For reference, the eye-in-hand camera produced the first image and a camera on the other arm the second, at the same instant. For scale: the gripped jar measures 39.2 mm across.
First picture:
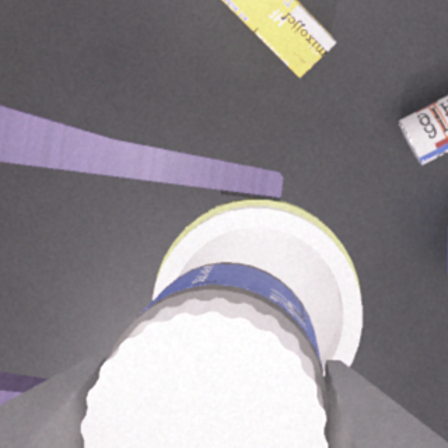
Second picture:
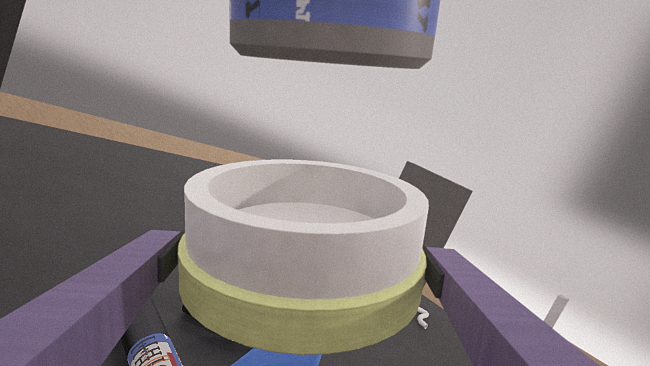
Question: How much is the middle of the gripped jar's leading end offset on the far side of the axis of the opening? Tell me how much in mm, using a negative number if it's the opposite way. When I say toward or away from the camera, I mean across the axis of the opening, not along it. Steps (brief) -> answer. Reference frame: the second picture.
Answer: The second picture: leading end at (330, 61), opening at (308, 186)
The first picture: leading end at (228, 350), opening at (256, 314)
Let g be the gap along the axis, d the offset away from the second picture's camera, and s the offset to the right in the second picture
s ≈ 2.6 mm
In the second picture it looks 25.2 mm out along the axis: 0.96 g + 0.28 d = 25.2
In the first picture it looks -5.9 mm across the axis (right is positive): 1.0 d - 0.1 s = -5.9
Solving: g = 27.9 mm, d = -5.6 mm
Answer: -5.6

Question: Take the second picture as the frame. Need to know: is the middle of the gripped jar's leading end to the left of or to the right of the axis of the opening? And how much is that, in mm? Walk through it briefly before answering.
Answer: Leading end at (330, 61), opening at (308, 186)
Gap along the axis ≈ 27.9 mm
Pushed straight in, it lands at (319, 195)
Its miss has a component of 11.7 px right
Scale that way ≈ 4.44 px/mm
Offset = 11.7 / 4.44 = 2.6 mm
Answer: right, 2.6 mm

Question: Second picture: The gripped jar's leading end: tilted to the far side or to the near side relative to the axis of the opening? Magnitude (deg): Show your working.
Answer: Leading end at (330, 61)
10 mm back along its center line: (334, 7)
If it were straight, that would be at (334, 8)
The difference has a component of 0.2 px to the near side
At about 0.71 px/mm, that's 0.2 / 0.71 = 0.3 mm
Its tail end leans asin(0.3 / 10) = 2° that way, so its leading end points to the far side
Answer: far side, 2°
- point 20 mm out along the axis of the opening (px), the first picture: (255, 333)
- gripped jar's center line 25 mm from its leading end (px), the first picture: (218, 384)
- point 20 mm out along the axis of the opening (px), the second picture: (314, 99)
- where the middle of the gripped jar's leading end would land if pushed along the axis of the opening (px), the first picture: (233, 321)

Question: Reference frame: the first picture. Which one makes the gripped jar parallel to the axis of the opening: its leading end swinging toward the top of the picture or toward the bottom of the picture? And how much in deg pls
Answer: up, 1°

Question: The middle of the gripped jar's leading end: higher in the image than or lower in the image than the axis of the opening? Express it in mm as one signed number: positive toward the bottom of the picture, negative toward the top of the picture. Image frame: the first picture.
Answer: 1.8

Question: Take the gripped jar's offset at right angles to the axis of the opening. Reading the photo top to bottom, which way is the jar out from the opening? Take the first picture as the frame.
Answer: Toward the bottom
